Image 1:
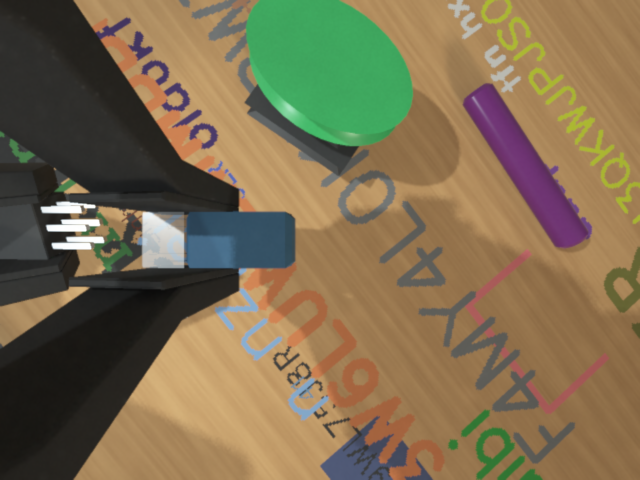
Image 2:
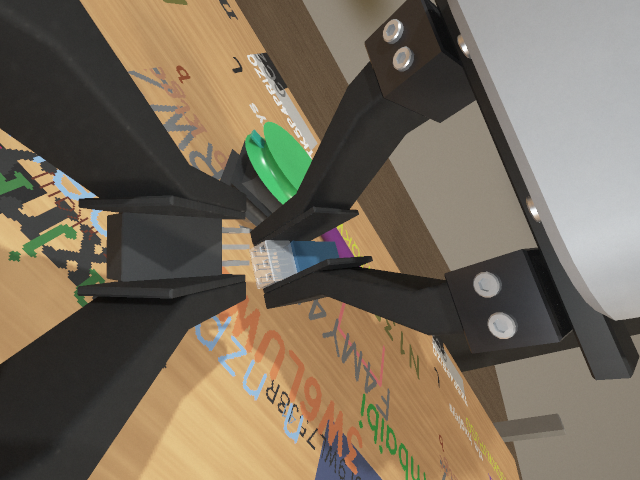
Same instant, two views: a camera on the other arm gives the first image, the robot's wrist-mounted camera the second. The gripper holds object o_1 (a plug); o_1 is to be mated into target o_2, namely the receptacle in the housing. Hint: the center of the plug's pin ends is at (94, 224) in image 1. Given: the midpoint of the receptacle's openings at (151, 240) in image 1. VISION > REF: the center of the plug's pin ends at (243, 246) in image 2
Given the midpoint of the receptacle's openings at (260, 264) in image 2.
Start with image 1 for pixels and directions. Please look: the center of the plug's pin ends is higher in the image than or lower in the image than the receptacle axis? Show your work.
Tip at (94, 224), receptacle at (151, 240)
Gap along the axis ≈ 12.0 mm
Pushed straight in, it lands at (136, 224)
Its miss has a component of 15.6 px toward the top of the picture
Scale that way ≈ 3.58 px/mm
Offset = 15.6 / 3.58 = 4.4 mm
Final answer: Higher
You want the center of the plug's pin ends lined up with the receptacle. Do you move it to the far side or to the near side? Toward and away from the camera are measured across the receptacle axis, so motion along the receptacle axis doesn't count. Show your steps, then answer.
Image 1: tip at (94, 224), receptacle at (151, 240)
Image 2: tip at (243, 246), receptacle at (260, 264)
Let g be the gap along the axis, d the offset away from image 1's camera, and s the offset downward in image 1
s ≈ -4.4 mm
In image 1 it looks 14.1 mm out along the axis: 0.87 g - 0.5 d - 0.01 s = 14.1
In image 2 it looks 5.4 mm out along the axis: 0.77 g + 0.62 d - 0.16 s = 5.4
Solving: g = 12.0 mm, d = -7.3 mm
Final answer: Far side
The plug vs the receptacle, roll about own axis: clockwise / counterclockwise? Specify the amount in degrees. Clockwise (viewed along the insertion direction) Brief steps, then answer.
Across its tip, its midline runs from (89, 203) to (99, 244)
Matched to the receptacle, that would run from (94, 203) to (94, 246)
So it's rolled about 19° clockwise
Final answer: Clockwise, 19°
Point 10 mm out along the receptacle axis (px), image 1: (119, 240)
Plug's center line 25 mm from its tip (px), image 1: (11, 224)
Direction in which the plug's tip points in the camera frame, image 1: [0.99, 0.01, -0.11]
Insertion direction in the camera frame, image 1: [1.00, 0.00, -0.08]
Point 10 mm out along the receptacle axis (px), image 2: (237, 265)
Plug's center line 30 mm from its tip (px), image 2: (147, 246)
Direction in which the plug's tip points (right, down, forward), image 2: [0.68, 0.01, 0.74]
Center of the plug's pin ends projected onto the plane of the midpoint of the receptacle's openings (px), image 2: (271, 246)
